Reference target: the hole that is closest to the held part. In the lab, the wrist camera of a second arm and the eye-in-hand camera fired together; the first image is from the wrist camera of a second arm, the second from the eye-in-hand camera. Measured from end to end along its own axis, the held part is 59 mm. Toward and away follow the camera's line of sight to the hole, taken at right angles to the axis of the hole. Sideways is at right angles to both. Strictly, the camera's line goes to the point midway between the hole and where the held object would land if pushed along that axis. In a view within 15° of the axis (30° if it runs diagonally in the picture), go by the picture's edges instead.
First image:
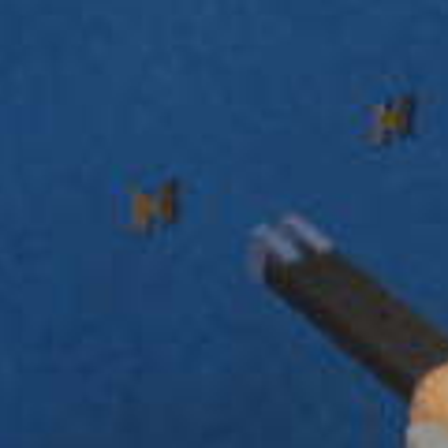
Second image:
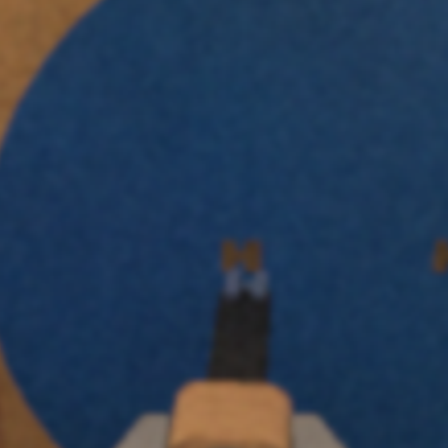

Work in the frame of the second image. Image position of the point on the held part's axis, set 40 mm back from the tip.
x=232, y=431
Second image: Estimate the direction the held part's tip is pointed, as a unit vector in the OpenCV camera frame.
[0.06, -0.44, 0.90]
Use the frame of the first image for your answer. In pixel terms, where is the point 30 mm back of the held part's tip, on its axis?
x=423, y=366
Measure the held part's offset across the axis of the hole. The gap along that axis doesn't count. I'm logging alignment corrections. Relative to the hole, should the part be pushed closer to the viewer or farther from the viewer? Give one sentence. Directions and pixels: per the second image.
It should be pushed farther from the viewer.
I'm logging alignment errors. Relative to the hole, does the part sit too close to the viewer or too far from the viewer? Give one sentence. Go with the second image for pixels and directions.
It sits too close to the viewer.
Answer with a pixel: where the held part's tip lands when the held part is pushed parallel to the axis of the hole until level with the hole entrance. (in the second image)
x=245, y=228
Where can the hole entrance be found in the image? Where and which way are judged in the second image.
x=240, y=257
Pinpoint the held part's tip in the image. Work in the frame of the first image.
x=270, y=243
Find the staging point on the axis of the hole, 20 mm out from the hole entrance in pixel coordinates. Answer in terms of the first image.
x=249, y=277
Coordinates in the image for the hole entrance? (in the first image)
x=156, y=209
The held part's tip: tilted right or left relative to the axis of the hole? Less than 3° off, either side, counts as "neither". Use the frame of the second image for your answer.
right
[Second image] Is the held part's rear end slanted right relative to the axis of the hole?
no
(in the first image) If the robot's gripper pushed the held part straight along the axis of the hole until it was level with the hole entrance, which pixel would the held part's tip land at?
x=160, y=167
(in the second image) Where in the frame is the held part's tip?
x=246, y=287
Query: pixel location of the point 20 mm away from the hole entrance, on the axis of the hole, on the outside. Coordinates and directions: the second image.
x=241, y=310
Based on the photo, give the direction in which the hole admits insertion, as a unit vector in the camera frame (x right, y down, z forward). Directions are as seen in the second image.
[0.00, -0.43, 0.90]
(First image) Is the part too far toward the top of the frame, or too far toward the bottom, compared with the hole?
Too far toward the top
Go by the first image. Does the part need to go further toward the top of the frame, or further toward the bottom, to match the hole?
Further toward the bottom
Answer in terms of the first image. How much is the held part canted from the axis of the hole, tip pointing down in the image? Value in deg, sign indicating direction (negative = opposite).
-3
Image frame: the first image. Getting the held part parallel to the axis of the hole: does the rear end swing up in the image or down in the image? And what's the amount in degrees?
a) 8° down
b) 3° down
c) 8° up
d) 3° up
d
